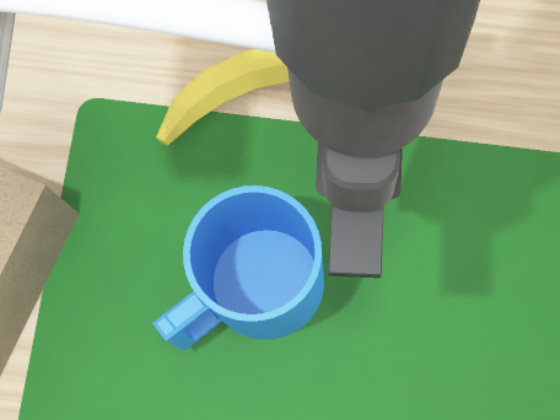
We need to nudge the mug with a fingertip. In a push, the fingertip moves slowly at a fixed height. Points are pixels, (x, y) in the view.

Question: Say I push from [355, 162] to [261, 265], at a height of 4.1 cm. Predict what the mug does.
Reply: It slides along with almost no turn.
